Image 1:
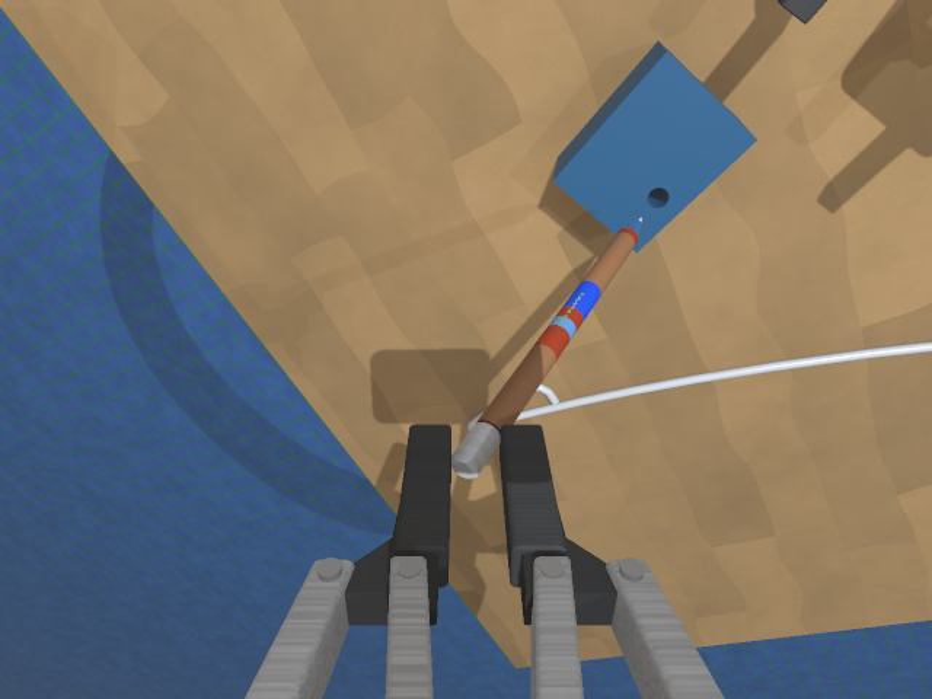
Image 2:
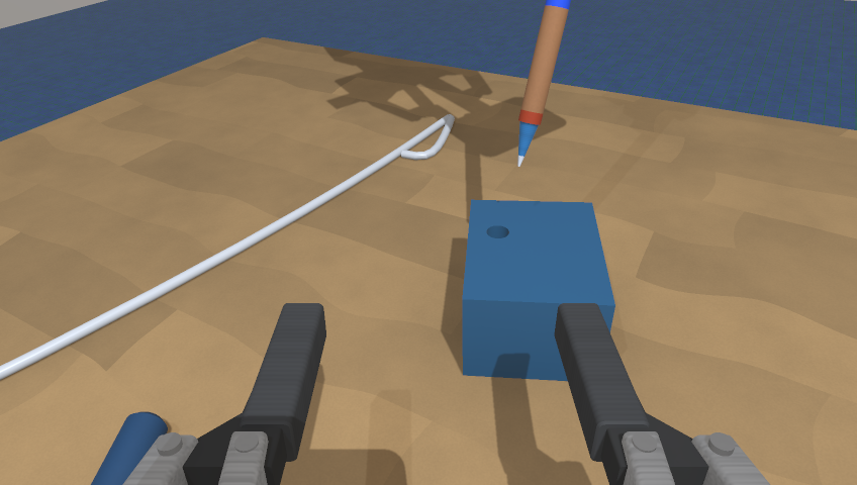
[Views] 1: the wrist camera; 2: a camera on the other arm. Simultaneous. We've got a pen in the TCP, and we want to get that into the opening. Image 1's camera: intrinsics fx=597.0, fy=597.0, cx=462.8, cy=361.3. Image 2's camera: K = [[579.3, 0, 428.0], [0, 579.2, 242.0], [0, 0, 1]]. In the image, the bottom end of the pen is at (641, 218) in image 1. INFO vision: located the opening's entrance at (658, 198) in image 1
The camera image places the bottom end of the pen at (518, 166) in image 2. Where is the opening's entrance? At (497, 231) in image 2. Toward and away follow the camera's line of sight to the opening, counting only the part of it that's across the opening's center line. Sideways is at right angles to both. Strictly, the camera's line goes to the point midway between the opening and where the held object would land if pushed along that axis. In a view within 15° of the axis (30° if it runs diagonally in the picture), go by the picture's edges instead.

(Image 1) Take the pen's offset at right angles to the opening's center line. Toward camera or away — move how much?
3 mm away from the camera.

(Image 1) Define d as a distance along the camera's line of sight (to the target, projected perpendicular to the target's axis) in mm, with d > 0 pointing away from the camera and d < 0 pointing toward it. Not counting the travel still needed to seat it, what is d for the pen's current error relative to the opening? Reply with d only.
-3

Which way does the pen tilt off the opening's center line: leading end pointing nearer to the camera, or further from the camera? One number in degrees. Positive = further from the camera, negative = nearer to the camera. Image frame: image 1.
-1

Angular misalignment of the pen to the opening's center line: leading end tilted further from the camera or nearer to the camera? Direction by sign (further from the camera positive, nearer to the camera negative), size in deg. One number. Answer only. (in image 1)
-1

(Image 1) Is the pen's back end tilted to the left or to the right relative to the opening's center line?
Left

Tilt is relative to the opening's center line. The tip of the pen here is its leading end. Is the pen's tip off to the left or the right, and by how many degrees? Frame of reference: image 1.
The right, 21°
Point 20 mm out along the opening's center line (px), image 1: (662, 213)
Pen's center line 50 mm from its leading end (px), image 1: (596, 280)
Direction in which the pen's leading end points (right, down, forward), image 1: [0.50, -0.59, 0.63]
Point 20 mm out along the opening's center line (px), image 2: (499, 189)
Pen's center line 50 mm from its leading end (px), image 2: (551, 29)
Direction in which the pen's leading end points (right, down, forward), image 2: [-0.18, 0.93, 0.31]
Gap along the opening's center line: 27 mm
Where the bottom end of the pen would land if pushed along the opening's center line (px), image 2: (515, 225)
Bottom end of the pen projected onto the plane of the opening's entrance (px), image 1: (637, 196)
